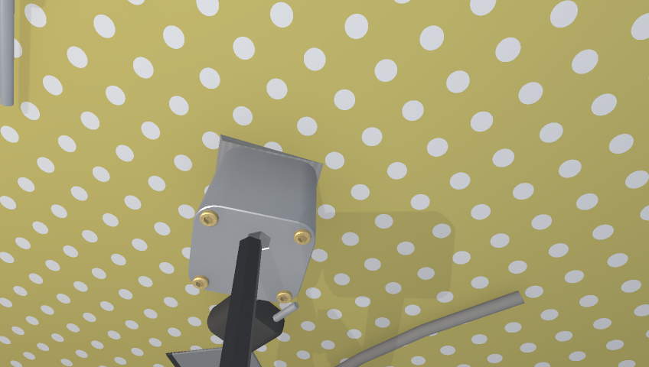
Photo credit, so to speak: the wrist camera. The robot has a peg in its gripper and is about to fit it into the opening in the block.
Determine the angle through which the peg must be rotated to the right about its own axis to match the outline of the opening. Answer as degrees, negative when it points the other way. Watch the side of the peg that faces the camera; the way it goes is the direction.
15

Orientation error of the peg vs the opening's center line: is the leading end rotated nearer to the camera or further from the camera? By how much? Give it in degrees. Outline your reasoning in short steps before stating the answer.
If it were straight, the peg would be seen about 42° from end-on
It's seen about 48° from end-on
Its tail end leans 48 - 42 = 6° further from the camera, so its leading end points nearer to the camera
Final answer: 6 deg nearer

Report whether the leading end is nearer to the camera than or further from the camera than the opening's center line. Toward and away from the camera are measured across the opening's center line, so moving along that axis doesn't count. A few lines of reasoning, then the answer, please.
Leading end at (251, 243), opening at (258, 241)
Gap along the axis ≈ 6.7 mm
Pushed straight in, it lands at (254, 231)
Its miss has a component of 8.9 px nearer to the camera
Scale that way ≈ 2.11 px/mm
Offset = 8.9 / 2.11 = 4.2 mm
Final answer: Nearer

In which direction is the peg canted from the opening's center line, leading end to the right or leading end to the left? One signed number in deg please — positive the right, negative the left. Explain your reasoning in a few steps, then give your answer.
Leading end at (251, 243)
30 mm back along its center line: (240, 323)
If it were straight, that would be at (233, 315)
The difference has a component of 8.3 px to the right
At about 3.63 px/mm, that's 8.3 / 3.63 = 2.3 mm
Its tail end leans asin(2.3 / 30) = 4° that way, so its leading end points to the left
Final answer: -4
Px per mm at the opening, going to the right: 2.7
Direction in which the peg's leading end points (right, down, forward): [-0.06, -0.63, 0.78]
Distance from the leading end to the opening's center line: 4.9 mm
